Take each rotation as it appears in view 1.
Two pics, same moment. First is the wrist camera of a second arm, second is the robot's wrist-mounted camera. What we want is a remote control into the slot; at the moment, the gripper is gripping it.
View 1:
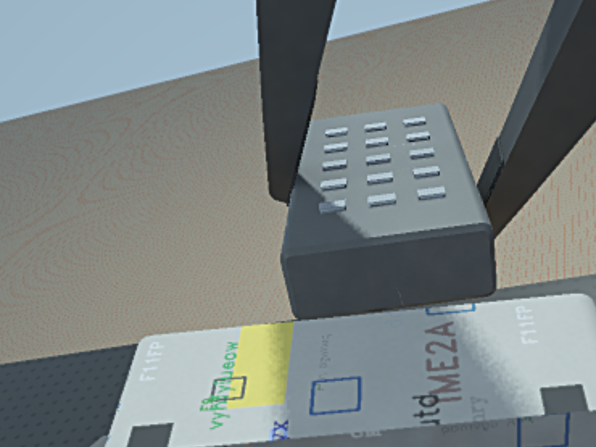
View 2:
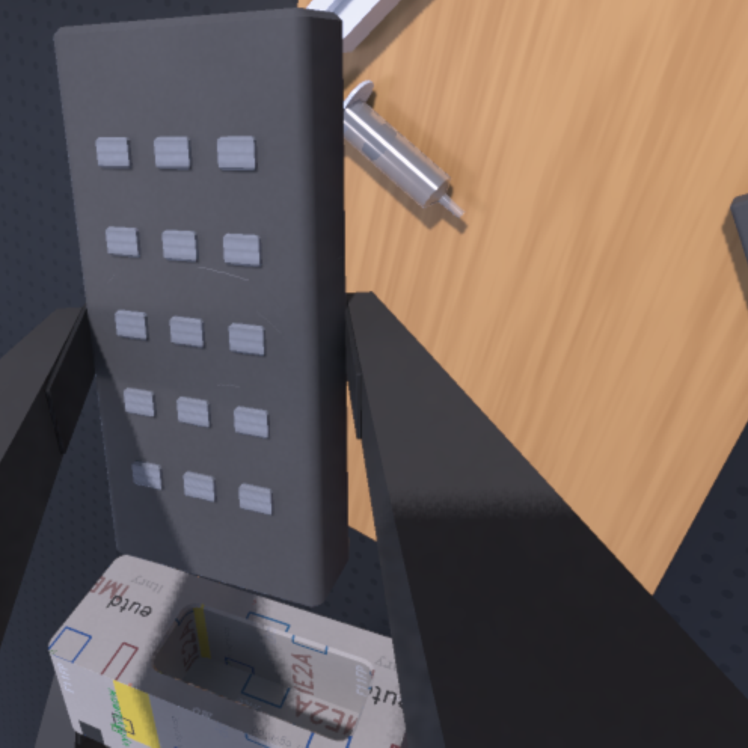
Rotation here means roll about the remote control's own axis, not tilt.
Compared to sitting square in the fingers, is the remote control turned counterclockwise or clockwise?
Counterclockwise

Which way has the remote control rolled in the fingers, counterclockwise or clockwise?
Counterclockwise
